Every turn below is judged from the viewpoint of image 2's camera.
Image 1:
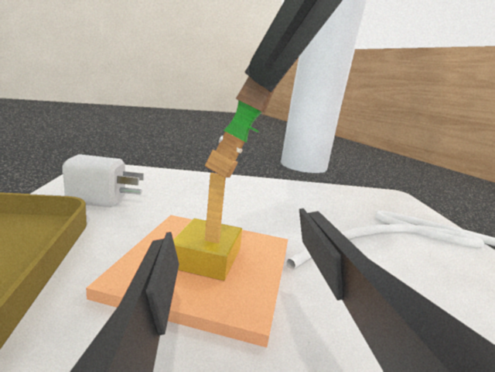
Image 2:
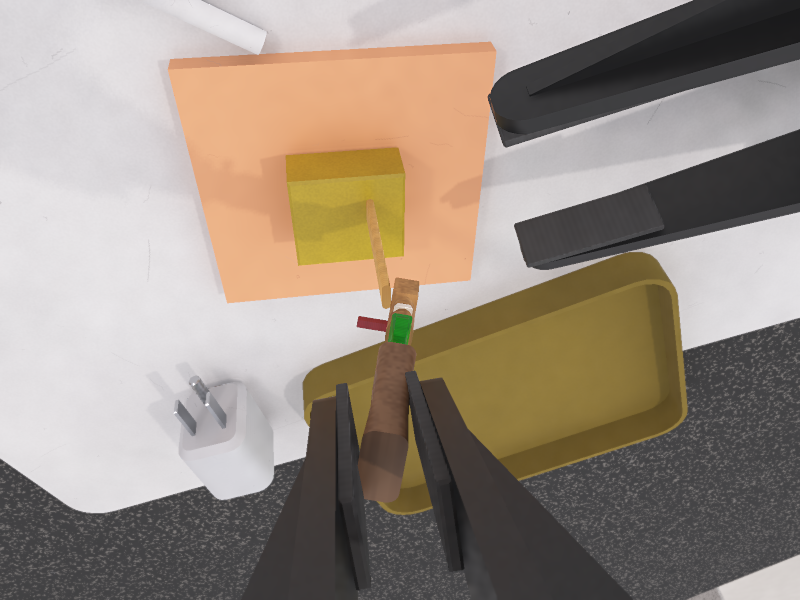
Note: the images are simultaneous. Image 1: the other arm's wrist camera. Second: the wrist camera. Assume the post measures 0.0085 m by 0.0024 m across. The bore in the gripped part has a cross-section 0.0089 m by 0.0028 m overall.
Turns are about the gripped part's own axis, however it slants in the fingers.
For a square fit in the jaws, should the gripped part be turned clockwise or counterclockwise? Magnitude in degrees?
16° counterclockwise
